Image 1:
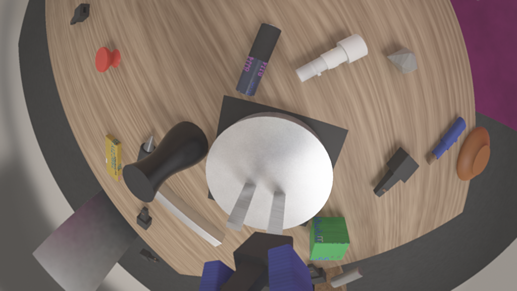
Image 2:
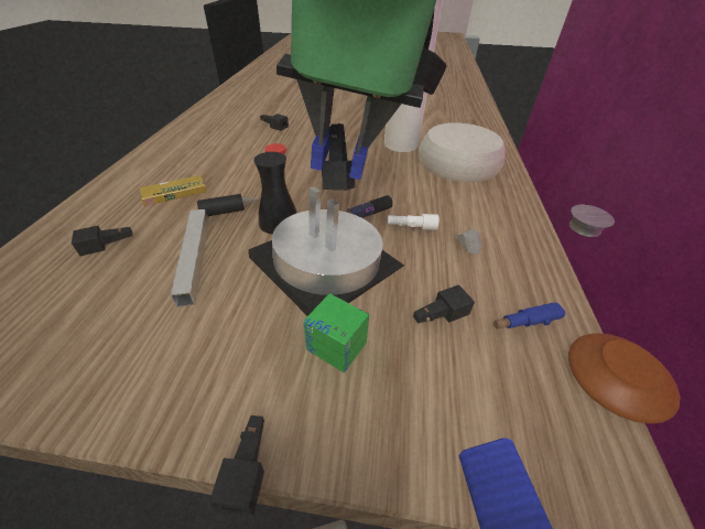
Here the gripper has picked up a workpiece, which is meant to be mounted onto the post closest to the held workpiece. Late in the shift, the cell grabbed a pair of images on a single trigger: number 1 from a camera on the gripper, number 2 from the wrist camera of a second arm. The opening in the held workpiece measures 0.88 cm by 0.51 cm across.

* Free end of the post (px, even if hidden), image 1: x=273, y=238
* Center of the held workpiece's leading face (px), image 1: x=273, y=247
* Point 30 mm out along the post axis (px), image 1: x=265, y=285
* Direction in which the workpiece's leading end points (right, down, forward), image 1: [0.43, -0.06, 0.90]
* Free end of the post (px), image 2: x=333, y=201
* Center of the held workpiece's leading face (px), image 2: x=338, y=188
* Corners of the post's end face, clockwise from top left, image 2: x=327, y=200, x=332, y=198, x=339, y=203, x=334, y=205
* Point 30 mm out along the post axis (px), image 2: x=336, y=164
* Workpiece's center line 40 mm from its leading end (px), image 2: x=337, y=131
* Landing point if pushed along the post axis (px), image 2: x=337, y=200
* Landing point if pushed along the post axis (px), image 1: x=275, y=233
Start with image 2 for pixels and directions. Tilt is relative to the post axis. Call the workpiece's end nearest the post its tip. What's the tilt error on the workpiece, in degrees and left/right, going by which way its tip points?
5.9° right
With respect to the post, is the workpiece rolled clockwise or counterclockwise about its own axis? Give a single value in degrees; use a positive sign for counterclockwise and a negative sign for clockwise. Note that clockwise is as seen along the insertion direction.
22.9
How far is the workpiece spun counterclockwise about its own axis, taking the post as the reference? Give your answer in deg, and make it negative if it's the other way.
22.9
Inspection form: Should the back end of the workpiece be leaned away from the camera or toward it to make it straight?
The back end should be leaned 20.3° toward the camera.
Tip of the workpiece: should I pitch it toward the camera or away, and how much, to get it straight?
Away, 20.3°
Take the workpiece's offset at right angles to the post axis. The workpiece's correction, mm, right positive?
-3.2 mm
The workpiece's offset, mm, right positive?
3.2 mm
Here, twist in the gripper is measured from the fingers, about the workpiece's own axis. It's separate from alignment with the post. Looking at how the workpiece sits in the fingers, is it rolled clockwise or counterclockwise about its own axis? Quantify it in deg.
Clockwise, 20.3 degrees
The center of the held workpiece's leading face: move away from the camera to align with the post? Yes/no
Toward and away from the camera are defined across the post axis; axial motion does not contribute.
No
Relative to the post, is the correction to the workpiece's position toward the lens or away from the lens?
Toward the lens
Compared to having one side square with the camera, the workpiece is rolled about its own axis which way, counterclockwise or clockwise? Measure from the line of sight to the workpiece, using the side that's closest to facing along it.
Clockwise
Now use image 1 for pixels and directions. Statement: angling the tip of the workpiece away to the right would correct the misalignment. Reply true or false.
false
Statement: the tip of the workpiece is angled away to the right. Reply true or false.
true
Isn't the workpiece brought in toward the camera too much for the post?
Yes
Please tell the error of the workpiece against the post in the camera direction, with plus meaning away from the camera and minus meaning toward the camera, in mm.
-4.0 mm
